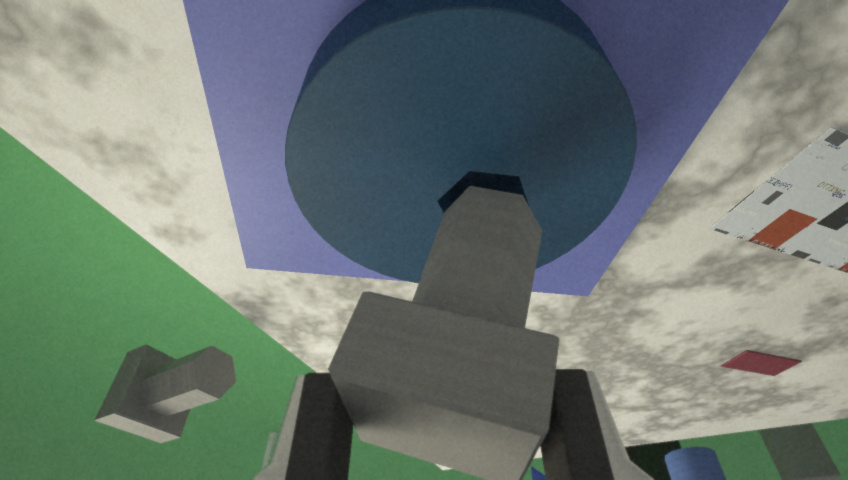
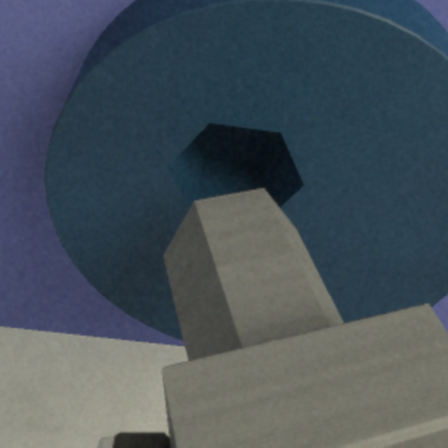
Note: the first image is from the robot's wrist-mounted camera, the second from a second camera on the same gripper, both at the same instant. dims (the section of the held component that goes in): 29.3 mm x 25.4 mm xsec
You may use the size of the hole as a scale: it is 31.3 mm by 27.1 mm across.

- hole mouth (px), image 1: [484, 205]
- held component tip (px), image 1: [492, 221]
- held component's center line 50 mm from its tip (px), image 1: [450, 377]
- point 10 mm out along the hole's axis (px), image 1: [487, 227]
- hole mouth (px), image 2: [236, 176]
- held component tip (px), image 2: [231, 242]
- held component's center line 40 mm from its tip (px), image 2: [289, 397]
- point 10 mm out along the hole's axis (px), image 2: [234, 205]
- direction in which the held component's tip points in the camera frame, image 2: [-0.29, -0.46, 0.84]
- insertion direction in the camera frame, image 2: [0.00, -0.52, 0.86]
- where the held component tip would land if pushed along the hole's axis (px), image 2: [234, 199]
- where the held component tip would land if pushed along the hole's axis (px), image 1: [487, 190]
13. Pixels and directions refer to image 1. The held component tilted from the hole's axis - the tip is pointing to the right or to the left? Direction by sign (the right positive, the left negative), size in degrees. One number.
+17
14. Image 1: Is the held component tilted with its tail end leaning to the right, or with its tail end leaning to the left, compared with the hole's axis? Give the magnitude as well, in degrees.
left, 17°
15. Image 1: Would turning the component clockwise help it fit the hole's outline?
Yes.
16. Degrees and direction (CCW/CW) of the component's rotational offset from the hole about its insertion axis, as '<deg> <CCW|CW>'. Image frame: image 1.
9 CCW
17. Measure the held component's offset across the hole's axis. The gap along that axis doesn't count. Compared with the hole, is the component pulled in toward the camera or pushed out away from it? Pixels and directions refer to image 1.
Pulled in
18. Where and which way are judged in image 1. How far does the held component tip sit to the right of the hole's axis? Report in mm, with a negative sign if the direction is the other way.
+1.8
